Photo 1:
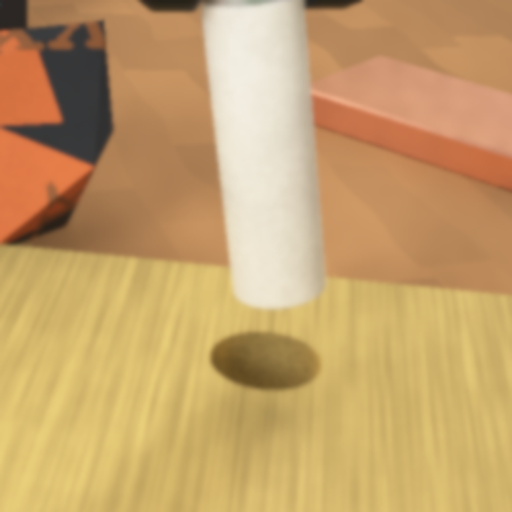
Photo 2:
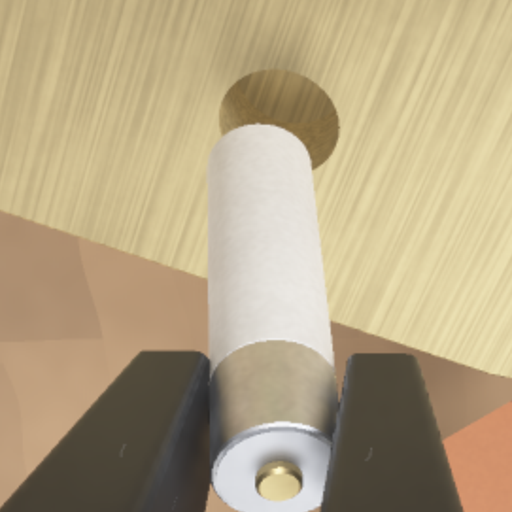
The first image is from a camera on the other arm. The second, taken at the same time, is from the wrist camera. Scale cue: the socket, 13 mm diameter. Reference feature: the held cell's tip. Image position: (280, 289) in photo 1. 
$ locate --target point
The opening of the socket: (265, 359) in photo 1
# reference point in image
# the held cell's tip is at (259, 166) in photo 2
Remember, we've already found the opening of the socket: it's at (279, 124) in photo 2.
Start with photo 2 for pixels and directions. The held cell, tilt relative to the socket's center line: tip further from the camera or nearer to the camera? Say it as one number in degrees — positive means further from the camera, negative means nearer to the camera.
-1

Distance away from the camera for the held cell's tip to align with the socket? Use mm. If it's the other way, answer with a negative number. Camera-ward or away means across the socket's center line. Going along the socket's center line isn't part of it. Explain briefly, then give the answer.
Photo 2: tip at (259, 166), socket at (279, 124)
Photo 1: tip at (280, 289), socket at (265, 359)
Let g be the gap along the axis, d the offset away from photo 2's camera, and s the offset to the right in photo 2
s ≈ -0.9 mm
In photo 2 it looks 4.7 mm out along the axis: 0.48 g + 0.88 d + 0.01 s = 4.7
In photo 1 it looks 8.1 mm out along the axis: 0.86 g + 0.51 d - 0.04 s = 8.1
Solving: g = 9.2 mm, d = 0.3 mm
Final answer: -0.3

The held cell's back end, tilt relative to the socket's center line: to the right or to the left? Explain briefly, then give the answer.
Tip at (259, 166)
30 mm back along its center line: (271, 357)
If it were straight, that would be at (211, 340)
The difference has a component of 62.4 px to the right
At about 11.98 px/mm, that's 62.4 / 11.98 = 5.2 mm
Its back end leans asin(5.2 / 30) = 10° that way, so its tip points to the left
Final answer: Right
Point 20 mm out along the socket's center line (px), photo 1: (281, 202)
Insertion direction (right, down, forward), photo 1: [-0.07, 0.88, 0.47]
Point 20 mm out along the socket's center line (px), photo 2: (253, 221)
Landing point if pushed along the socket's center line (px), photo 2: (270, 125)
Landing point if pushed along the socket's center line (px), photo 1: (273, 358)
